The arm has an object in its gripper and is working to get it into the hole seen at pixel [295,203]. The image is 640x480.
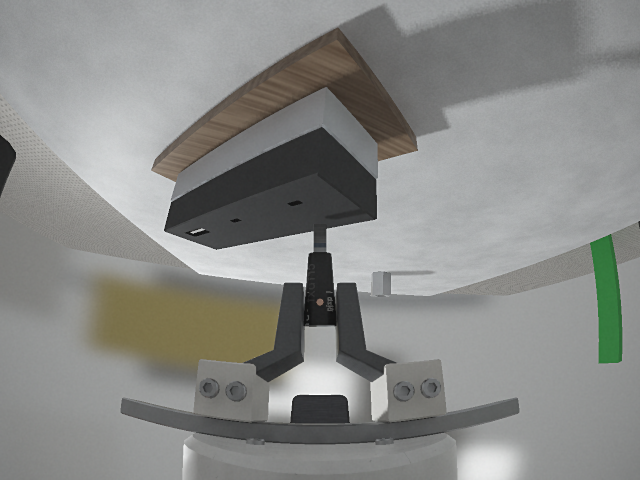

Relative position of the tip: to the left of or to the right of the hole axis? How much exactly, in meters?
Right, 0.0098 m
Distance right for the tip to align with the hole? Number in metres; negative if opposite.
-0.0098
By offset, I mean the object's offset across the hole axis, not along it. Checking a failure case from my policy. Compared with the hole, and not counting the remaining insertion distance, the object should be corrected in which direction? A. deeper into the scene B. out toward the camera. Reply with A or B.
B
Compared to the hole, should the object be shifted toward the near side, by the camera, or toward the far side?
Toward the near side, 13.0 mm.
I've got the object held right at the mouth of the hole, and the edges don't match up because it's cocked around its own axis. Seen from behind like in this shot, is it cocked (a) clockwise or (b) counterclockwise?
a
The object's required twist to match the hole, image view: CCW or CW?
CCW
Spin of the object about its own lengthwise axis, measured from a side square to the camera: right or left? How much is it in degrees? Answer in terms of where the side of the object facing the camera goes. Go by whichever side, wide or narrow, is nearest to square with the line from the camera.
Hard to tell from this view: somewhere between 5° left and 32° right. A closer look or another angle would help.
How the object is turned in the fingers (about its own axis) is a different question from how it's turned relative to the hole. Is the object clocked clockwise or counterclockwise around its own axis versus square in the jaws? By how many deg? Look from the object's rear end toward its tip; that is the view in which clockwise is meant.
Unclear from this view: probably between 13° clockwise and 24° counterclockwise. I'd look again from closer, or from another side.
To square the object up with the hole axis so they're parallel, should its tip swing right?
Yes
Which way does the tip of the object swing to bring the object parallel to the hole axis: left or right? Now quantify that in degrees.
Right, 4°
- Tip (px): (319, 225)
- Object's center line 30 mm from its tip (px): (319, 303)
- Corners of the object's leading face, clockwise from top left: (313, 224), (326, 224), (326, 226), (313, 226)
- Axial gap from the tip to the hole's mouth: 0.0022 m
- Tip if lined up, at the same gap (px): (294, 209)
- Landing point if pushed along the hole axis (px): (320, 219)
